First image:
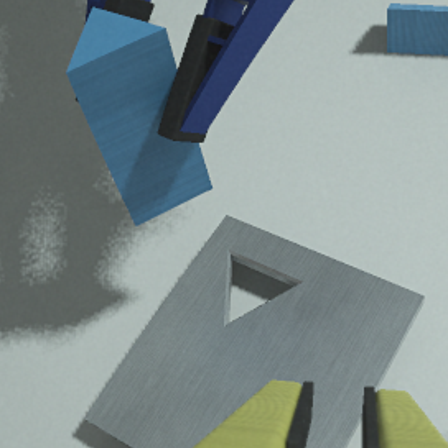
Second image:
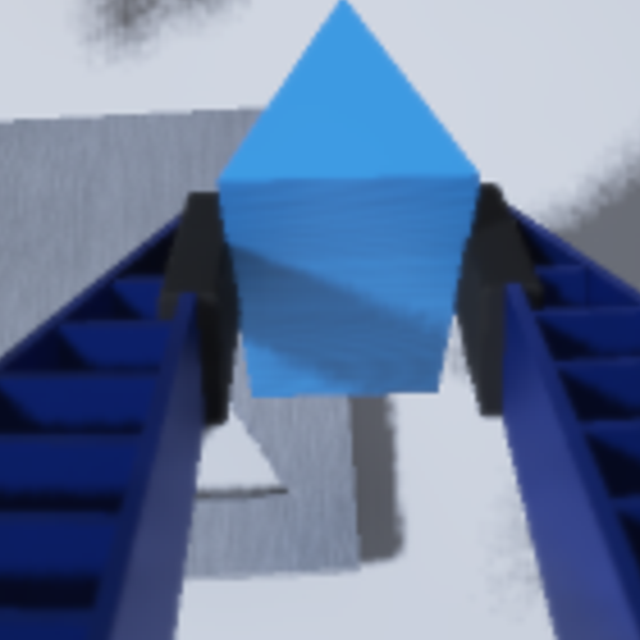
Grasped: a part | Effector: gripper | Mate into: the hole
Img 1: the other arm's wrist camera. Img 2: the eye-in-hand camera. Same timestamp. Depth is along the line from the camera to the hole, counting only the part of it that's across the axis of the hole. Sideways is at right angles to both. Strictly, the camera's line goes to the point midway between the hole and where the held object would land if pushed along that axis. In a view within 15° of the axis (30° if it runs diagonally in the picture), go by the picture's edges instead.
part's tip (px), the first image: [165, 191]
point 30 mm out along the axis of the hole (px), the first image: [236, 237]
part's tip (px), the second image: [343, 345]
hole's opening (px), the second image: [205, 450]
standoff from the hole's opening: 43 mm
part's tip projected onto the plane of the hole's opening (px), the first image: [194, 263]
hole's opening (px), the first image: [251, 285]
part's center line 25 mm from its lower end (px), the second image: [344, 274]
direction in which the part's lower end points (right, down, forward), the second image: [0.00, 0.53, 0.85]

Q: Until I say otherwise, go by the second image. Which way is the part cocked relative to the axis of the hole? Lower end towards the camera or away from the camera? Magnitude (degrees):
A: 0 degrees
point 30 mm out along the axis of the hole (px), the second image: [189, 392]
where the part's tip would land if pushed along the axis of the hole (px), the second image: [342, 436]
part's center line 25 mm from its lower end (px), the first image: [145, 139]

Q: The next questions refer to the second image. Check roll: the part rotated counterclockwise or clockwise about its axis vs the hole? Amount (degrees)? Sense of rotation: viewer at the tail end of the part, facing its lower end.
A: 2 degrees clockwise
